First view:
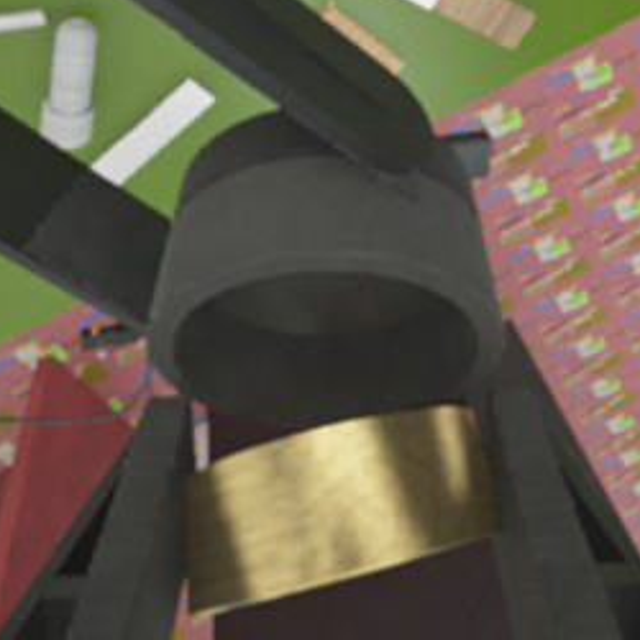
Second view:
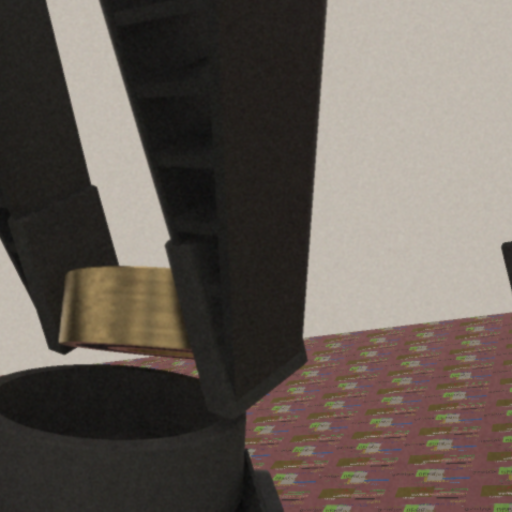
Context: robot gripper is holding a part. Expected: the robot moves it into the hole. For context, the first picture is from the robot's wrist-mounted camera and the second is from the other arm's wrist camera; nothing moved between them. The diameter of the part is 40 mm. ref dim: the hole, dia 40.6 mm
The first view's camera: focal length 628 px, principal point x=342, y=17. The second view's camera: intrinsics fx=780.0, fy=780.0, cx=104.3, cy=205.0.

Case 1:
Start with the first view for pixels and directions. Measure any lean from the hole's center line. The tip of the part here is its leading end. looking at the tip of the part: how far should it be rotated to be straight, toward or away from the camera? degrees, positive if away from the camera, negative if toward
+12°
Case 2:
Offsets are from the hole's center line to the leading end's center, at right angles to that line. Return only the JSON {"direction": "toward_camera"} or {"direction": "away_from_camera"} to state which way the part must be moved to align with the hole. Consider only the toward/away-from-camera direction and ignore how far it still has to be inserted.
{"direction": "toward_camera"}
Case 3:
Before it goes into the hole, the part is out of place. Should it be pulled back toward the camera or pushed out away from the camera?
Pulled back
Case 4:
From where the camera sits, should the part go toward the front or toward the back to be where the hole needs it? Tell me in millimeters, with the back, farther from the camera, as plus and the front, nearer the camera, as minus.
-14 mm
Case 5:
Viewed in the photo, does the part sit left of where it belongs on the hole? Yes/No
No
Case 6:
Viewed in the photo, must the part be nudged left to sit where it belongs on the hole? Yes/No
Yes
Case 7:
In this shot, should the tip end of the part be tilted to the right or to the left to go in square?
It should be tilted to the right.
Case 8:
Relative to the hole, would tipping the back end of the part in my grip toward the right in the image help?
No
